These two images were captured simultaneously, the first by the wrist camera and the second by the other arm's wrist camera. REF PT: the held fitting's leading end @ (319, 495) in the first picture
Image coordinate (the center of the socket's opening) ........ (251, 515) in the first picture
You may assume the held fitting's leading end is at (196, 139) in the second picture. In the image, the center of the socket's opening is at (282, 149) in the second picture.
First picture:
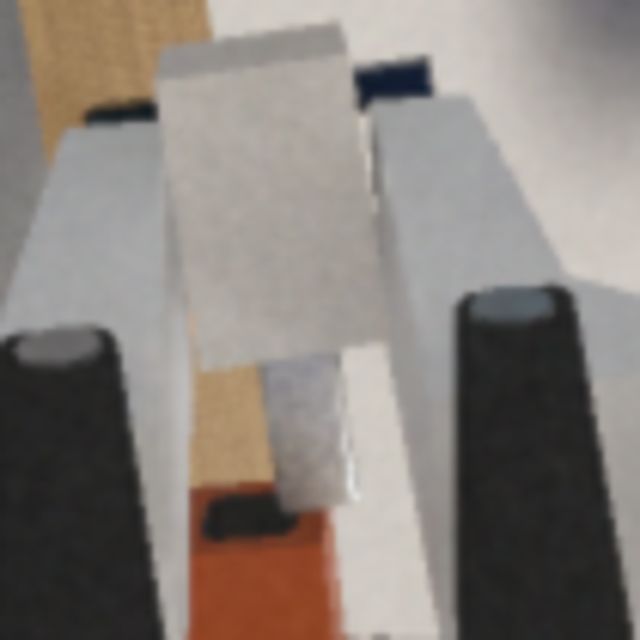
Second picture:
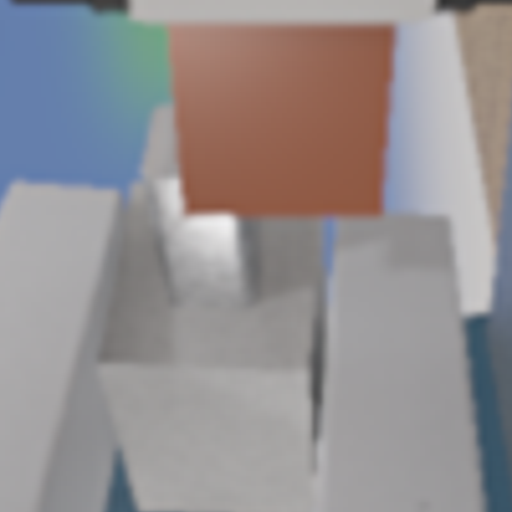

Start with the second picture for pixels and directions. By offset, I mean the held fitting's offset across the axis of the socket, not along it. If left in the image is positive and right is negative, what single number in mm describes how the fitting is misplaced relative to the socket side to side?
+5 mm

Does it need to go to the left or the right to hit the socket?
right

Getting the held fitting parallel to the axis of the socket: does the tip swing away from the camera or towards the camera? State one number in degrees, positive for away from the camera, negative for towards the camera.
5

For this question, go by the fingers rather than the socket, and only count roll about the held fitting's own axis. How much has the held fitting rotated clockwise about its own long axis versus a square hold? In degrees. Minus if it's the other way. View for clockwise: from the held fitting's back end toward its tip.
0

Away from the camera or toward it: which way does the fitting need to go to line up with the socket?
toward

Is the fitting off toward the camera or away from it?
away

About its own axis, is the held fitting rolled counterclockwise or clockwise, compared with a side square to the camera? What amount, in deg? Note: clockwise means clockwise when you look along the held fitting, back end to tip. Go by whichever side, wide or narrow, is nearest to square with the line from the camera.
13 deg counterclockwise
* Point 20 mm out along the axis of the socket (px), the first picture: (221, 265)
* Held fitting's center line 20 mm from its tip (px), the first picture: (280, 240)
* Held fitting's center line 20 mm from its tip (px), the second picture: (223, 325)
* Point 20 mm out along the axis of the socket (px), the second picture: (282, 356)
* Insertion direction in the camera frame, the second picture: [0.00, -0.72, -0.70]
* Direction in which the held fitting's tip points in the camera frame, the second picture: [-0.05, -0.65, -0.76]
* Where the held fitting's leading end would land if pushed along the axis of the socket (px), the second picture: (196, 133)
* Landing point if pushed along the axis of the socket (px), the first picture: (320, 501)
